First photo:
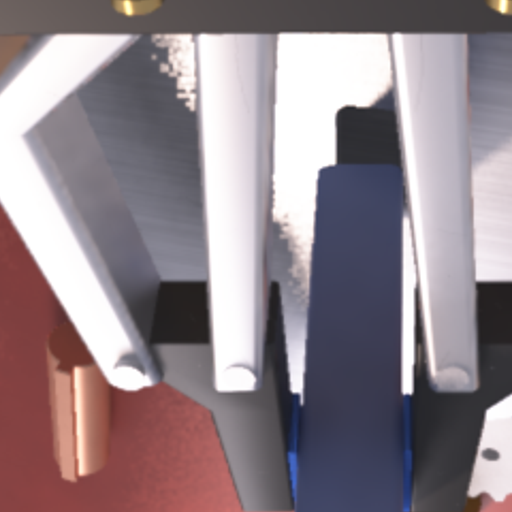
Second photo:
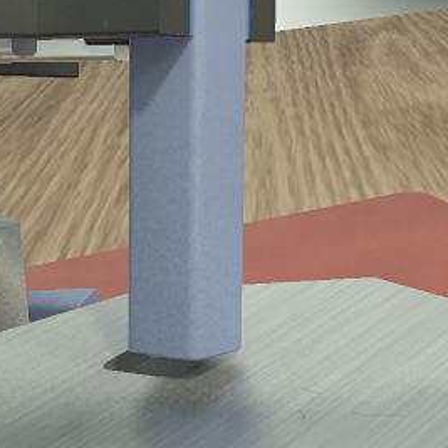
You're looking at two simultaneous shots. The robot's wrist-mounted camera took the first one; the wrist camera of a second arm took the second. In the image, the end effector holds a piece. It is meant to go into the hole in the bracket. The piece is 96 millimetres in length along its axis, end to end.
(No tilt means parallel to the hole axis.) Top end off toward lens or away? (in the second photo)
away
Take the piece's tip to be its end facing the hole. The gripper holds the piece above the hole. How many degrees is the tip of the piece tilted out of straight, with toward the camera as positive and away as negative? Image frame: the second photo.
+9°
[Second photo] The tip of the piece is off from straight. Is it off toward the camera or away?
toward
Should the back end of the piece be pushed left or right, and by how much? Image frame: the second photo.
Left, 9°
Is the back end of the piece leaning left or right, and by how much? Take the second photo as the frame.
Right, 9°
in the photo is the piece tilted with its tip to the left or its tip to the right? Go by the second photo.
left
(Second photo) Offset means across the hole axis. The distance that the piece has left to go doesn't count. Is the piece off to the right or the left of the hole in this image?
The right
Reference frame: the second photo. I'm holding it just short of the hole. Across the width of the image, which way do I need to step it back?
To the left.
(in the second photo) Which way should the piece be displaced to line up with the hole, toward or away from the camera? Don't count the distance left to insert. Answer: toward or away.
away
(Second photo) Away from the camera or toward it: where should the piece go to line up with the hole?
Away from it
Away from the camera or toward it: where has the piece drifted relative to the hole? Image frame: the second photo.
Toward it
